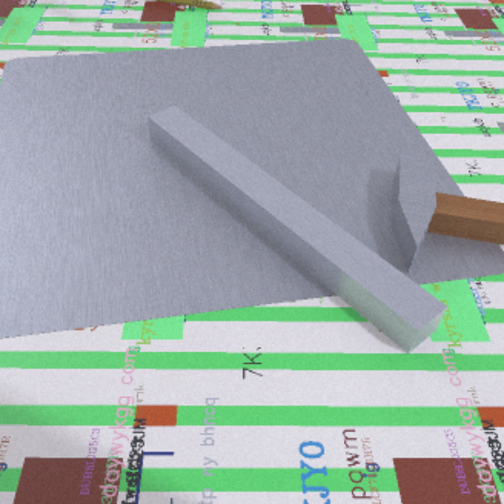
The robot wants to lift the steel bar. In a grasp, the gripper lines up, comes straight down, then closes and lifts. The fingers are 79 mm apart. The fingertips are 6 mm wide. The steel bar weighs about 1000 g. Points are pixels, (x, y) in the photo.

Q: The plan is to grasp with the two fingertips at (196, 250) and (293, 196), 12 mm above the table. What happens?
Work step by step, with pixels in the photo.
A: Way in: clear.
The fingers overlap it by 9 mm from their tips.
Width at the pads: 24 mm
Once gripped, the pads press on it head-on.
Weight: about 1000 g
Center of mass: (271, 208), 1 mm horizontally from the middle of where it's gripped
The pads can hold that.
Answer: It's held firmly, and lifts cleanly.
